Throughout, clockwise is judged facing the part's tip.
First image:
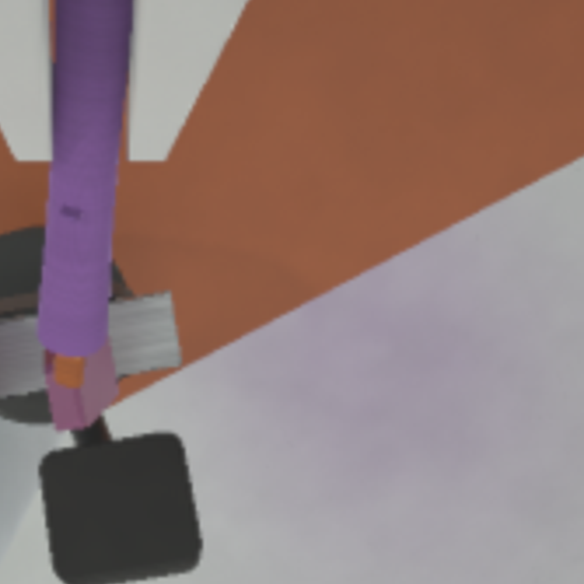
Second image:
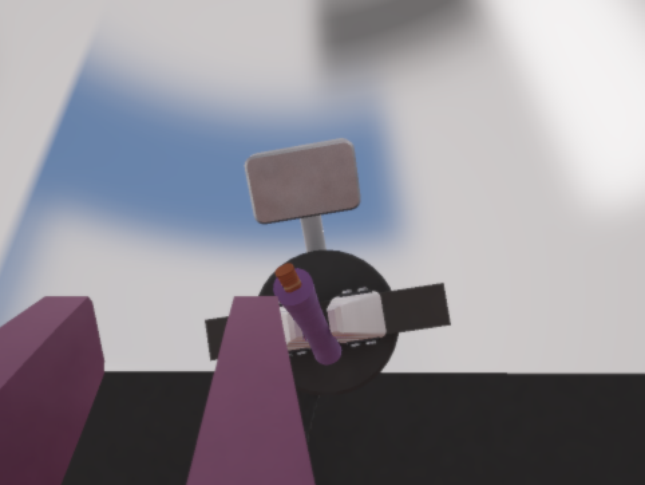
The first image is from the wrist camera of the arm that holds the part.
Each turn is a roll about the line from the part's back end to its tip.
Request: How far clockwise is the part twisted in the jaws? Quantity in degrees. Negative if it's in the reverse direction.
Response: -17
